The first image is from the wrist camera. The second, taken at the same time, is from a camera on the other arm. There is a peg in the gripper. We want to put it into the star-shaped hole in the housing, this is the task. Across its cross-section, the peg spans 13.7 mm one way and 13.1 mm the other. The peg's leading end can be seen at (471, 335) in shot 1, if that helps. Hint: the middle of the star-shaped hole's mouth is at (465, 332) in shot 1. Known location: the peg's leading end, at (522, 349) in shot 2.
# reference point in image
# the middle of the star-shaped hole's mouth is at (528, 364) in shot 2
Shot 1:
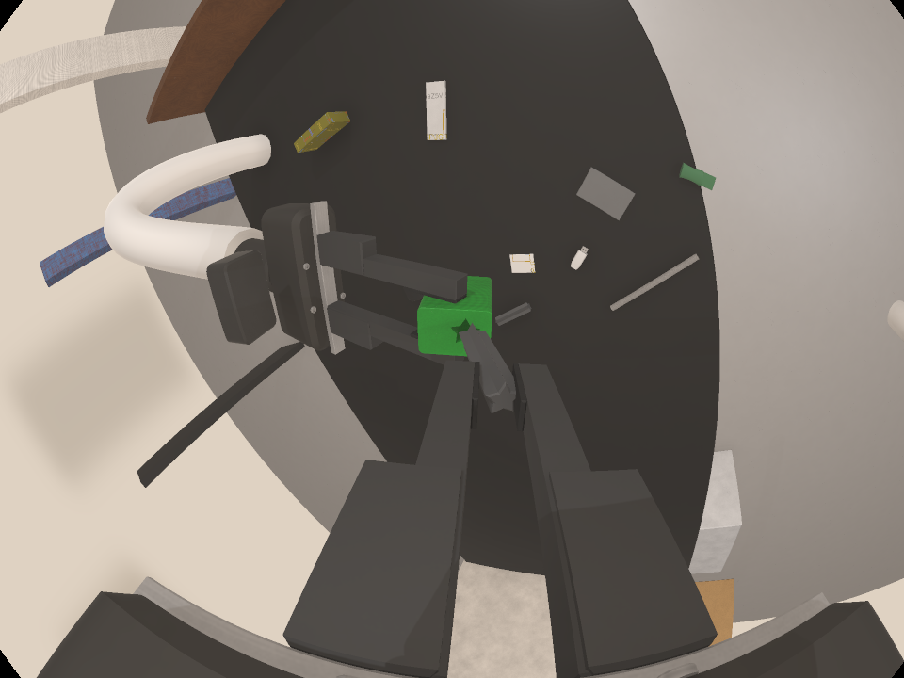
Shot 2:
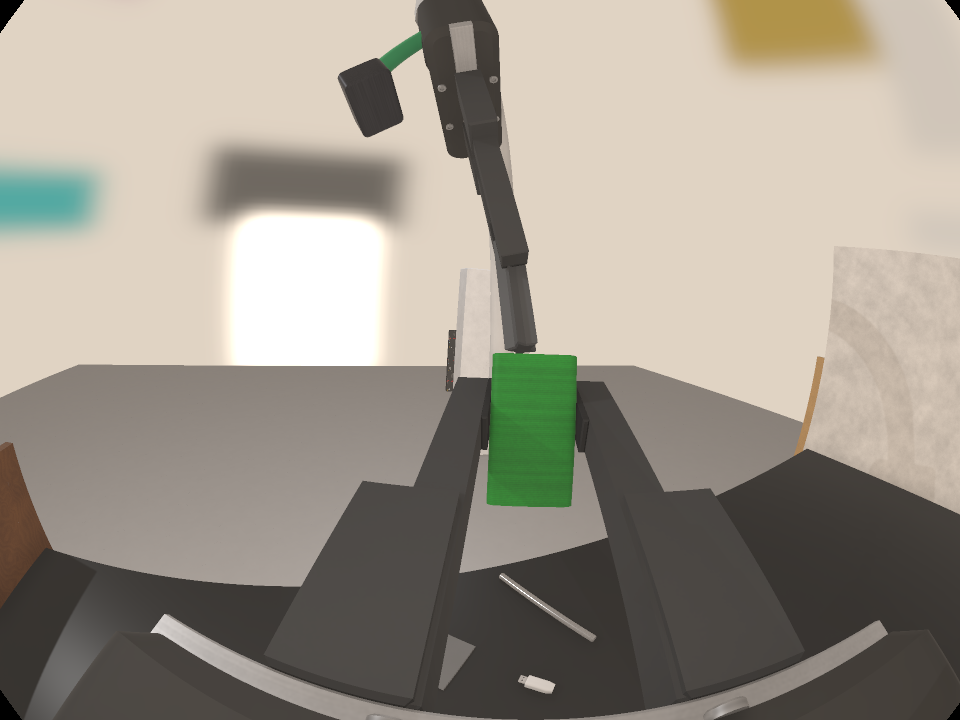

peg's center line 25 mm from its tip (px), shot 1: (483, 357)
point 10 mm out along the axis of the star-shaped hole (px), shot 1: (463, 342)
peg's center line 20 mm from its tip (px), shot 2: (517, 306)
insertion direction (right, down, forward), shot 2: [-0.04, 0.99, -0.15]
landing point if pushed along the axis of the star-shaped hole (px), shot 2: (522, 365)
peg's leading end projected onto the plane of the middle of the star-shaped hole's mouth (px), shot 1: (472, 329)
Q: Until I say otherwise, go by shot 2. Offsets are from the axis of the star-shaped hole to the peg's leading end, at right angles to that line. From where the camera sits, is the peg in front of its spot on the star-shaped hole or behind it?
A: behind
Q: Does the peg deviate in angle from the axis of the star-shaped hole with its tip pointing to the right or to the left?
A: right
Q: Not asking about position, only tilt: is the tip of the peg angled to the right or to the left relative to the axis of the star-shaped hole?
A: right
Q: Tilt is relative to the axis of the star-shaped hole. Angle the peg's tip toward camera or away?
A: away
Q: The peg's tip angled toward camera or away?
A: toward
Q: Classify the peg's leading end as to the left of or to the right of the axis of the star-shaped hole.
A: left
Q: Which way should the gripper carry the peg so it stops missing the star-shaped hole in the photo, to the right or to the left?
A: It should carry it to the right.
